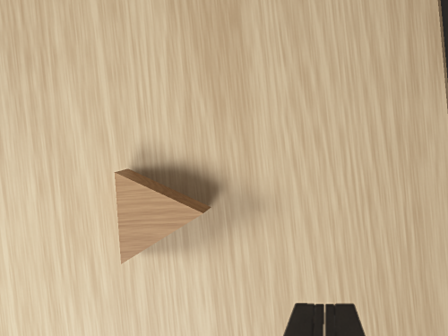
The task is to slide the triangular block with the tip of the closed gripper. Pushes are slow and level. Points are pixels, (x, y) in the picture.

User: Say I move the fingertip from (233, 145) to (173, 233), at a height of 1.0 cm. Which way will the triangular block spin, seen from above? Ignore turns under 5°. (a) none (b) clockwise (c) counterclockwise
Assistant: b

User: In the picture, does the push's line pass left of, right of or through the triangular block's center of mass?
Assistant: Right of it

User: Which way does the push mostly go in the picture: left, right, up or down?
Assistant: down
